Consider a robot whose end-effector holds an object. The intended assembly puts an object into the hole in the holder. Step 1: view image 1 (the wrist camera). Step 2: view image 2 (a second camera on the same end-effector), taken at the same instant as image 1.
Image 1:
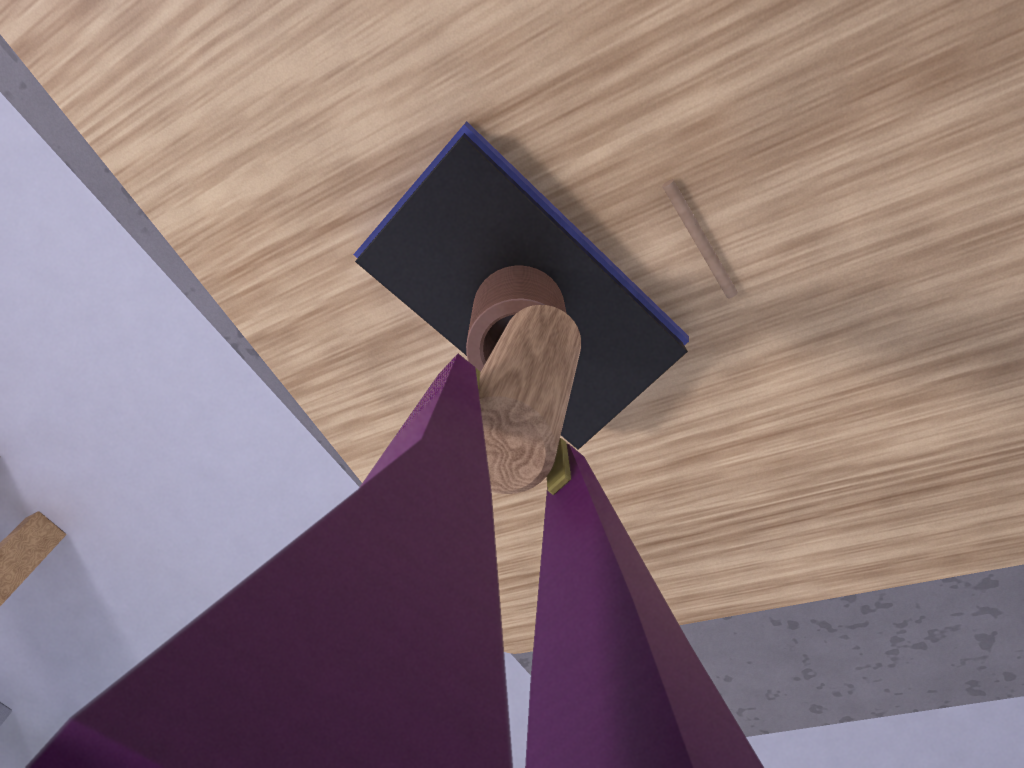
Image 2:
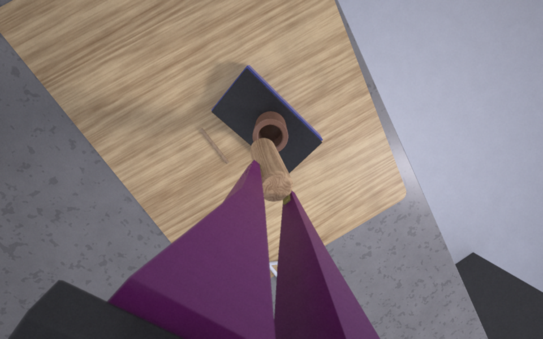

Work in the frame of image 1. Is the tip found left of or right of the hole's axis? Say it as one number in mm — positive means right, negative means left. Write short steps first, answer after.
Tip at [543, 340], hole at [519, 350]
Gap along the axis ≈ 12.9 mm
Pushed straight in, it lands at [541, 326]
Its miss has a component of 23.4 px right
Scale that way ≈ 3.04 px/mm
Offset = 23.4 / 3.04 = 7.7 mm
Answer: 7.7
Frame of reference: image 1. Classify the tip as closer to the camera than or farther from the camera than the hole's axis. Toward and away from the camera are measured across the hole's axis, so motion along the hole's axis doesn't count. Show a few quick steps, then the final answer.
Image 1: tip at [543, 340], hole at [519, 350]
Image 2: tip at [262, 149], hole at [270, 137]
Let g be the gap along the axis, d the offset away from image 1's camera, and s the offset to the right in image 1
s ≈ 7.7 mm
In image 1 it looks -2.9 mm out along the axis: 0.37 g + 0.93 d - 0.04 s = -2.9
In image 2 it looks 12.0 mm out along the axis: 0.28 g - 0.96 d + 0.09 s = 12.0
Solving: g = 13.0 mm, d = -8.0 mm
Answer: Closer
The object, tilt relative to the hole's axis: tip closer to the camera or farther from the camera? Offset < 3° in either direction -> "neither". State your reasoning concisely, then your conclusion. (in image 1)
Tip at [543, 340]
50 mm back along its center line: [516, 407]
If it were straight, that would be at [550, 413]
The difference has a component of 6.7 px closer to the camera
At about 3.65 px/mm, that's 6.7 / 3.65 = 1.8 mm
Its back end leans asin(1.8 / 50) = 2° that way, so its tip points farther from the camera
Answer: neither
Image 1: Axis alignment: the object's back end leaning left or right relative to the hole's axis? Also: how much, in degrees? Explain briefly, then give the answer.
Tip at [543, 340]
50 mm back along its center line: [516, 407]
If it were straight, that would be at [550, 413]
The difference has a component of 33.1 px left
At about 4.08 px/mm, that's 33.1 / 4.08 = 8.1 mm
Its back end leans asin(8.1 / 50) = 9° that way, so its tip points right
Answer: Left, 9°
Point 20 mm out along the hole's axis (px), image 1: [519, 374]
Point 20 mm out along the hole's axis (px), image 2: [270, 143]
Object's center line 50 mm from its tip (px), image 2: [270, 172]
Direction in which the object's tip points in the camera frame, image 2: [-0.16, -0.43, 0.89]
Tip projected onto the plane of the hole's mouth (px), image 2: [263, 145]
